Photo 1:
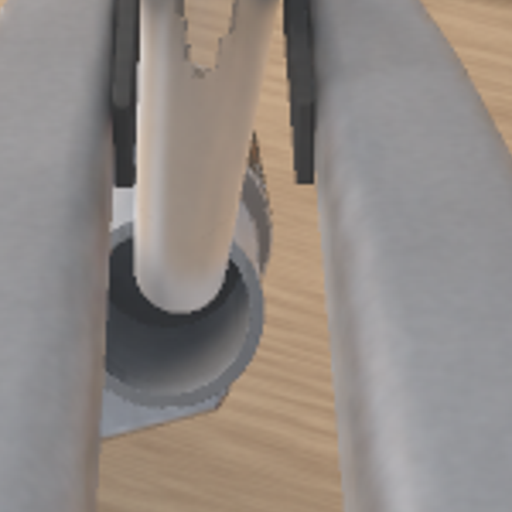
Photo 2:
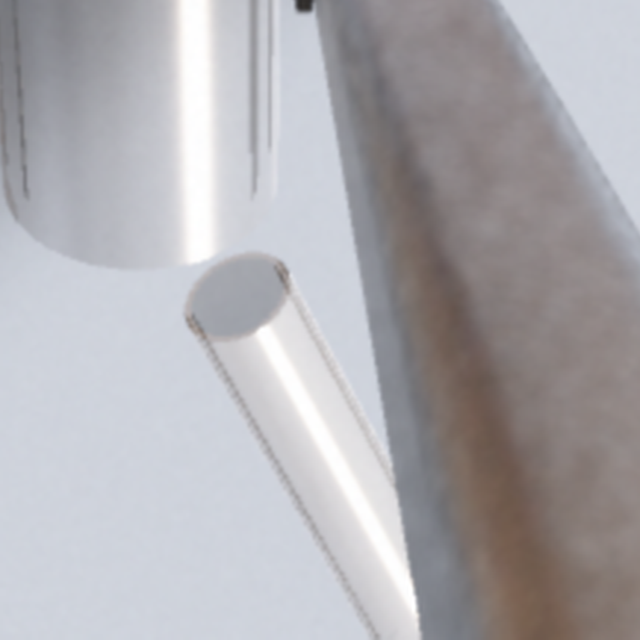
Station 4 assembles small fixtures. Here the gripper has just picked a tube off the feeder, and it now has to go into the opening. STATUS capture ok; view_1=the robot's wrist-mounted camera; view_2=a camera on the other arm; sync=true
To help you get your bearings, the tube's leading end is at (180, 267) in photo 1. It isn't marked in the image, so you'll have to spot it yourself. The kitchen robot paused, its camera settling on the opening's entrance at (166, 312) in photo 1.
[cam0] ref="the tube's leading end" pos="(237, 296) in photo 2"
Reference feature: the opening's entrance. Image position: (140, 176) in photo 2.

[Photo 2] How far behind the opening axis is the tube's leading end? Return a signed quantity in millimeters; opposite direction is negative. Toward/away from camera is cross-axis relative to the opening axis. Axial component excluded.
+2.3
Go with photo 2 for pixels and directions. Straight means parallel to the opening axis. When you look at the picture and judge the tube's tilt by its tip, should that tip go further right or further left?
The tip should go further right.
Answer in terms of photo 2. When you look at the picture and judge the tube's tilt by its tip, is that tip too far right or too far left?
The tip is too far left.
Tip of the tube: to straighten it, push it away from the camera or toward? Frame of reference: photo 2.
Away
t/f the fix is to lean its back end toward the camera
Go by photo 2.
true
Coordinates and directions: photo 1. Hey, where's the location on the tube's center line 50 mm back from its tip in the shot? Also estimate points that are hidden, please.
(192, 149)
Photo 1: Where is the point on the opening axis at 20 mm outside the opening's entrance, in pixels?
(165, 359)
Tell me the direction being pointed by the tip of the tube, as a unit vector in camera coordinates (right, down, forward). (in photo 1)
[-0.04, 0.32, 0.95]
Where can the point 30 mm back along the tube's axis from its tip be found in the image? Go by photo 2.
(371, 536)
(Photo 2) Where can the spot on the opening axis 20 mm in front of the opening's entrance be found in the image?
(146, 384)
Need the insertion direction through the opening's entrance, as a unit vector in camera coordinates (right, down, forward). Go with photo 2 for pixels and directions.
[-0.02, -0.88, -0.48]
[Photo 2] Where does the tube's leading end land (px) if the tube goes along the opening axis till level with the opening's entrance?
(236, 155)
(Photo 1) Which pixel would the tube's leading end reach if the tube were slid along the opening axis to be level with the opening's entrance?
(180, 240)
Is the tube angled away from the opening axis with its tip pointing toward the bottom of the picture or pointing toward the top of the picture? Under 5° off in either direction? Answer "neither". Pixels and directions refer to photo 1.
Down
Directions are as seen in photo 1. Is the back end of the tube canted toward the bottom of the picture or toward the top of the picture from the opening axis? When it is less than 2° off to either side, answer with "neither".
Up
